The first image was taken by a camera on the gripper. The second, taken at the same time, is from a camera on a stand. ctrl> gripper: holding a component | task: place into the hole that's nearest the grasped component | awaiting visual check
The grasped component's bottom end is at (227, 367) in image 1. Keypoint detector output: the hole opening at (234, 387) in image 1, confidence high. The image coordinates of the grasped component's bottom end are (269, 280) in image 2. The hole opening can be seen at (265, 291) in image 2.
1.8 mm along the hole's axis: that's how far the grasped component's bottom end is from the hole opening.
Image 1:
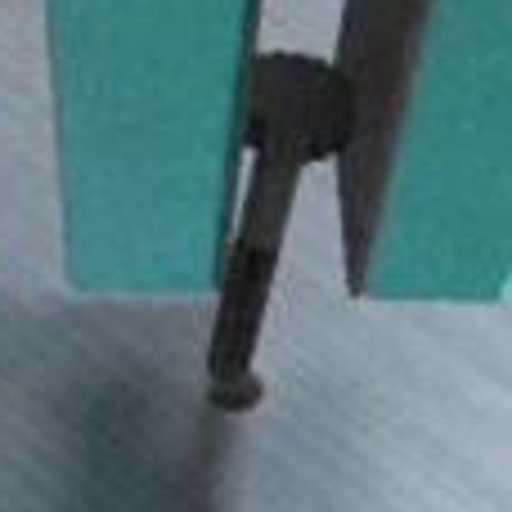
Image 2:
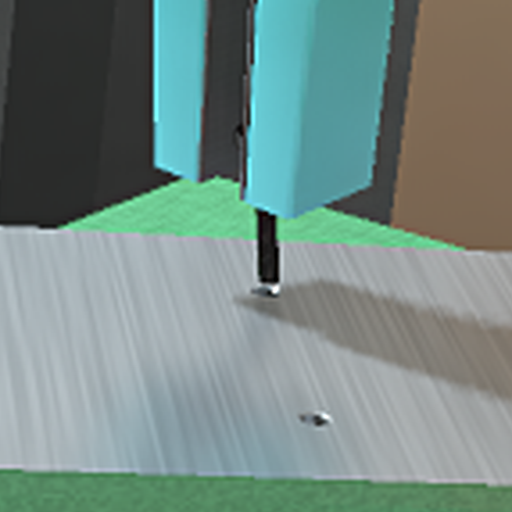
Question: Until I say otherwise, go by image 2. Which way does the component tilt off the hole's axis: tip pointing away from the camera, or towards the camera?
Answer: Away

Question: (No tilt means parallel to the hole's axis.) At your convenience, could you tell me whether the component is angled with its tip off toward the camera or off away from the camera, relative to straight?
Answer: Away

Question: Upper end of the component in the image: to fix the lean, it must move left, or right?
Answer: right

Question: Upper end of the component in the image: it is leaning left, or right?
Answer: left

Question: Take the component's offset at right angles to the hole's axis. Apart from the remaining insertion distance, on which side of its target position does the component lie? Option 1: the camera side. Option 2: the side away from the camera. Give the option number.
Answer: 1
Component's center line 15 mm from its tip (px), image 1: (270, 190)
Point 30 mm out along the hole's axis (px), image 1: (305, 59)
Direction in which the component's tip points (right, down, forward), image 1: [-0.10, 0.62, 0.78]
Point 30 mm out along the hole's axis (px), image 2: (291, 78)
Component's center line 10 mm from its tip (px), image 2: (266, 212)
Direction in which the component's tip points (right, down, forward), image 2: [0.01, 0.94, 0.34]
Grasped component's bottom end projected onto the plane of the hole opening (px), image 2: (267, 293)
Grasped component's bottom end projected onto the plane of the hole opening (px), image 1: (223, 382)
